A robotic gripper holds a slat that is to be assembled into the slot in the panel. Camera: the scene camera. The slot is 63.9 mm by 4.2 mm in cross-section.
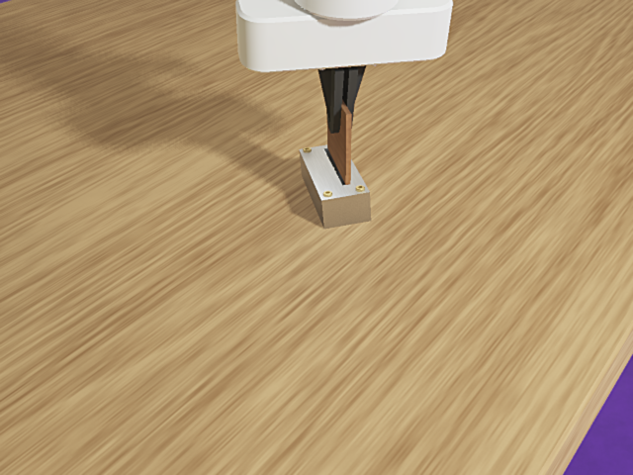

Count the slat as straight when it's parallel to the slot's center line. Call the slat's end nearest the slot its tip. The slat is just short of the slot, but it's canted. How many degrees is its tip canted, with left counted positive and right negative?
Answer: +4°
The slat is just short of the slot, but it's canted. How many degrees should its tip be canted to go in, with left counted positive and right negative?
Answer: -4°
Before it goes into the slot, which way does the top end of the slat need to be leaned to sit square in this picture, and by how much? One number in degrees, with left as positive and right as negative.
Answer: 4°
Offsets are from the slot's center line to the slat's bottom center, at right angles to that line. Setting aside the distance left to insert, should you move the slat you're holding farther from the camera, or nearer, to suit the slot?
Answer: Farther
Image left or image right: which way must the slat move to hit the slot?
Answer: Image left
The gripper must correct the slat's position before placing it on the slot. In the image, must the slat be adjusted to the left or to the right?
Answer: To the left
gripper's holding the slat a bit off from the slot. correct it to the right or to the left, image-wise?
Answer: to the left
